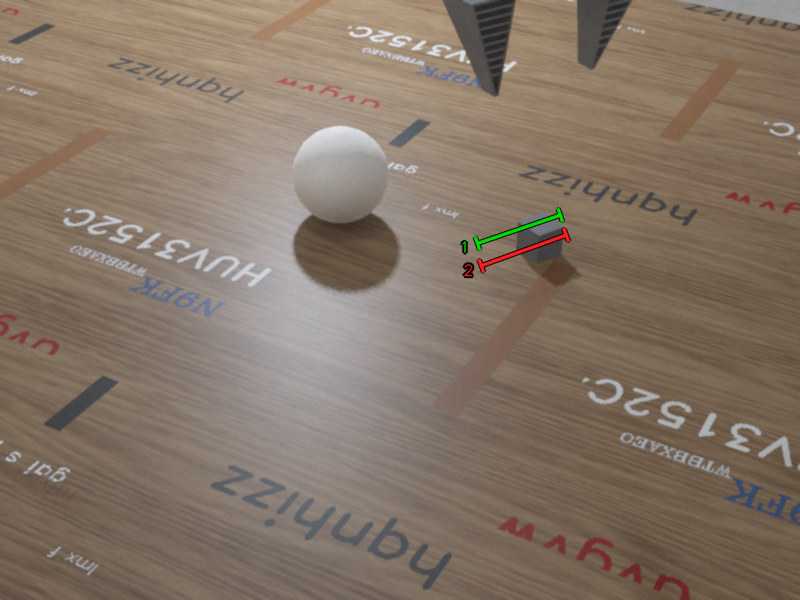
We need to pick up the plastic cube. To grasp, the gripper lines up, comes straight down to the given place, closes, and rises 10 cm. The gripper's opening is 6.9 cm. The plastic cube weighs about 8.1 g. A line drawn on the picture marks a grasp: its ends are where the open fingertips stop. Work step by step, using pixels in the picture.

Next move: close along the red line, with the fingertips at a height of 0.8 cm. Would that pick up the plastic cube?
Open fingertips: [481, 265] and [566, 235]
Way in: clear.
The fingers overlap it by 1.3 cm from their tips.
Width at the pads: 2.0 cm
Once gripped, the pads press on it head-on.
Weight: about 8.1 g
Center of mass: [539, 238], 0.3 cm horizontally from the middle of where it's gripped
The pads can hold that.
Answer: Yes.
